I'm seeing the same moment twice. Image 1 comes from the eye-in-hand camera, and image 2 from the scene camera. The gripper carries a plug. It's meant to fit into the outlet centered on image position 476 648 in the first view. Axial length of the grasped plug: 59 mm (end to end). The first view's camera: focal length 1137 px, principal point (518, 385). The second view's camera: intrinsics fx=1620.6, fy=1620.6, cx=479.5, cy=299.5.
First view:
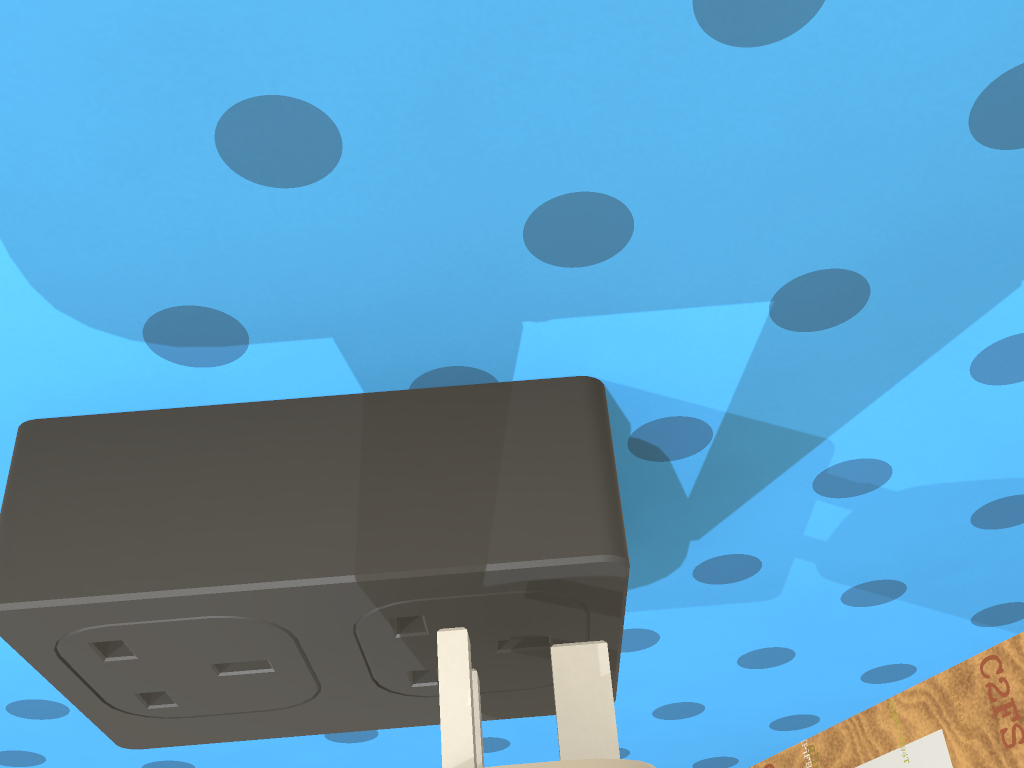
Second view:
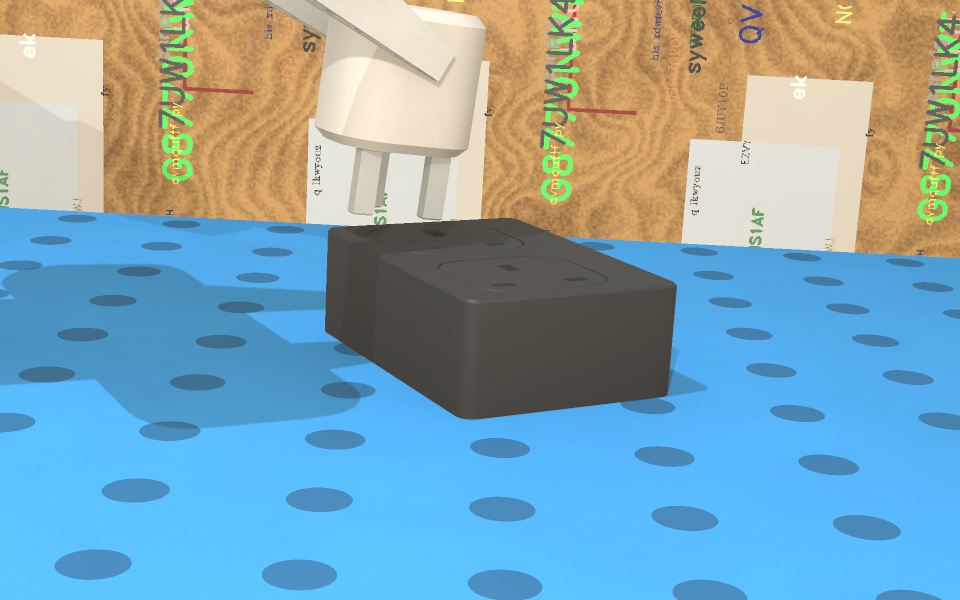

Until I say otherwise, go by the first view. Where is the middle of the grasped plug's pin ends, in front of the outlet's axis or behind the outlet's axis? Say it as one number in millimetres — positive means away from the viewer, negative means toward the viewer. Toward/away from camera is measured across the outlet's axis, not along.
-17.9

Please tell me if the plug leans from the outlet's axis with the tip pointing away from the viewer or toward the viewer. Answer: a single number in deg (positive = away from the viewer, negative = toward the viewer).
-6

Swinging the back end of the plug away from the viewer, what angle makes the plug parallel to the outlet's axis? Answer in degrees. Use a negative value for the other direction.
-6
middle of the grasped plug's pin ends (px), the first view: (525, 649)
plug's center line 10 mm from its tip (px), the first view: (531, 720)
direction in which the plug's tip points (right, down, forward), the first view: [-0.07, -0.88, 0.47]
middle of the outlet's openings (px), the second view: (446, 238)
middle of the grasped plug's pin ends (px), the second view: (381, 209)
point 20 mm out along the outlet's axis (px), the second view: (449, 170)
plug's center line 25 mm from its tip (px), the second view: (393, 124)
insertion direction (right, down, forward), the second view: [-0.05, 0.97, 0.24]
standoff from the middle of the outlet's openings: 7.7 mm
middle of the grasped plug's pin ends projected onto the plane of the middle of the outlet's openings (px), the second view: (379, 236)
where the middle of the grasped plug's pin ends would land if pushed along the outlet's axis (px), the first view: (521, 599)
